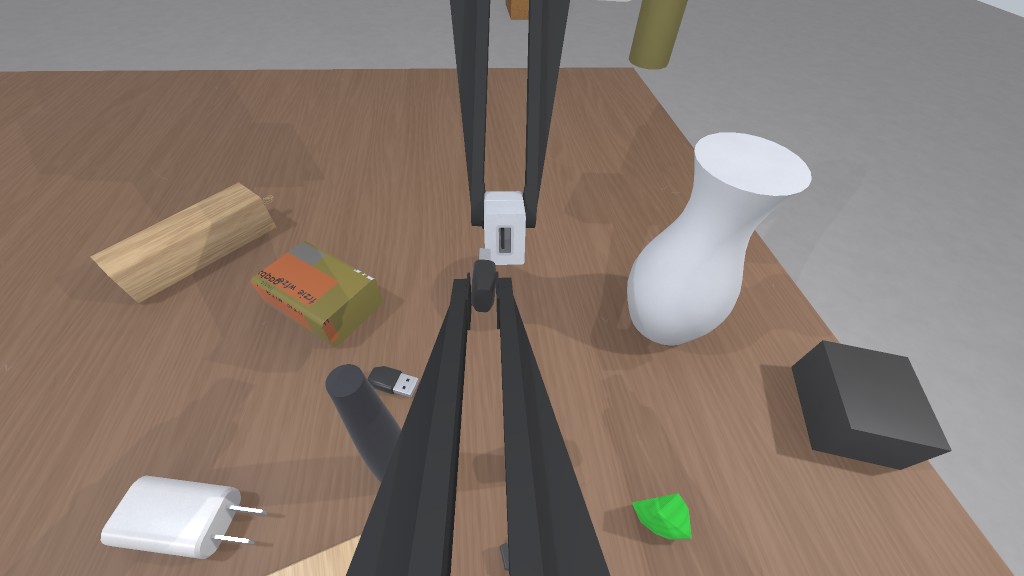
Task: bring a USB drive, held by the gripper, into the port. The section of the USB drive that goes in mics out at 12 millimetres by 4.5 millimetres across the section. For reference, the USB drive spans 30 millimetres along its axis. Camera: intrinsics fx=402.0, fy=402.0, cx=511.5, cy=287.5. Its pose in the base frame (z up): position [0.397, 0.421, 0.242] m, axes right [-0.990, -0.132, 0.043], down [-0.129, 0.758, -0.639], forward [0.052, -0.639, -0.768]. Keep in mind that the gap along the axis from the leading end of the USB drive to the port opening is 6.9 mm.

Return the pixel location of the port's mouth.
[504, 240]

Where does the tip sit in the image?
[483, 260]

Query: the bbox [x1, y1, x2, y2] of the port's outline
[498, 227, 511, 253]

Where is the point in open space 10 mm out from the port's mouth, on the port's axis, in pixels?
[505, 252]

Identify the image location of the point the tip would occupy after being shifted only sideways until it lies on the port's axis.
[505, 248]

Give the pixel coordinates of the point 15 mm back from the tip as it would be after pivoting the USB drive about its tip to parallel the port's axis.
[483, 281]

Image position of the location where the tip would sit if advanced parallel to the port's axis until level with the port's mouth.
[484, 252]

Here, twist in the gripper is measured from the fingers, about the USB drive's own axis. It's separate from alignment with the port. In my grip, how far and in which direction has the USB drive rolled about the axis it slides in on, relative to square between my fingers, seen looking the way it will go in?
7° clockwise

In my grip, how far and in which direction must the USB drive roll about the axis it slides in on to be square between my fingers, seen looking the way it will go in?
7° counterclockwise

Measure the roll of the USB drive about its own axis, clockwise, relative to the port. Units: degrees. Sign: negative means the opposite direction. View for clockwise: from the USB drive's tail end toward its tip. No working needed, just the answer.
7

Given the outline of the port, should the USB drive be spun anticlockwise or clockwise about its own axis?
Anticlockwise

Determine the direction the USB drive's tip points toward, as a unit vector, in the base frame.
[0.16, -0.94, -0.30]

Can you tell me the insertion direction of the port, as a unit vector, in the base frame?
[0.16, -0.96, -0.24]

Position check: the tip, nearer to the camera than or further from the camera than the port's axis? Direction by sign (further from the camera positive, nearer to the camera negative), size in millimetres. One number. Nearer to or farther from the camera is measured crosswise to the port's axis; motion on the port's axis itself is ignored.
5.7

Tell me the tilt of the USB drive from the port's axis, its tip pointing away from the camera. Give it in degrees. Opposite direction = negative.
4

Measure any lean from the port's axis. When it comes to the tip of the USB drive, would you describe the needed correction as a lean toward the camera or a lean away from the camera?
Toward

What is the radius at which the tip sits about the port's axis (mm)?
10.7 mm
